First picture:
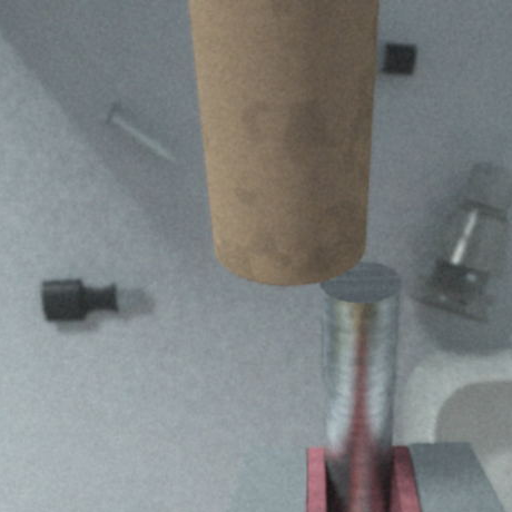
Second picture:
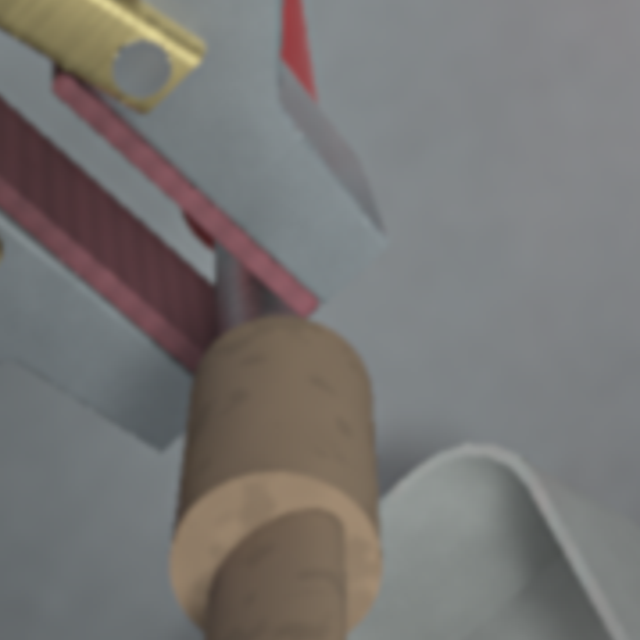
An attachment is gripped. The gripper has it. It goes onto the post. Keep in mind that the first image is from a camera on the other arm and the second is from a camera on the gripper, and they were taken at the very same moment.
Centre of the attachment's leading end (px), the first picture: (290,246)
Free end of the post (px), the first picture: (360,281)
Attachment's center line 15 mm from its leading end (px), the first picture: (285,60)
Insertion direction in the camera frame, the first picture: [0.04, 0.81, 0.59]
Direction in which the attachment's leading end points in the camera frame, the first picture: [0.01, 0.79, 0.61]
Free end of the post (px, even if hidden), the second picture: (269,465)
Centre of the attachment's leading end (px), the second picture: (281,399)
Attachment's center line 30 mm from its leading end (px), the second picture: (273,613)
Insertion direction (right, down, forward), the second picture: [0.06, -0.51, 0.86]
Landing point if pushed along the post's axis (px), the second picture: (278,359)
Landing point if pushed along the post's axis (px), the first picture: (294,316)
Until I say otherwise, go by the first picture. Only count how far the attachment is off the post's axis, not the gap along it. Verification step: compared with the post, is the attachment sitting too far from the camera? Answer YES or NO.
NO
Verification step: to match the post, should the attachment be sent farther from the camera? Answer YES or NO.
YES
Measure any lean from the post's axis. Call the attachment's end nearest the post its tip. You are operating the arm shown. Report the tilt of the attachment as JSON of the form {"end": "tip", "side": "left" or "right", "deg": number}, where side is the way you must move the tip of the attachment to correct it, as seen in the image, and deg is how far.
{"end": "tip", "side": "right", "deg": 2}
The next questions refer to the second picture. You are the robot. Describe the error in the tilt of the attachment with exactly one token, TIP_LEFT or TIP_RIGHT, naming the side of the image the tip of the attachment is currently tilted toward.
TIP_RIGHT
